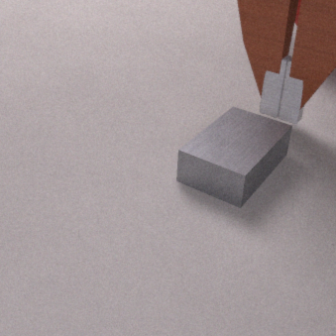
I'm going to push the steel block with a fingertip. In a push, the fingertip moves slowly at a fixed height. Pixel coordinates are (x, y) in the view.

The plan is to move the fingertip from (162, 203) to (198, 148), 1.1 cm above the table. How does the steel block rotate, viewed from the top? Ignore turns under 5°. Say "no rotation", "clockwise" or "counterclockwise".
clockwise
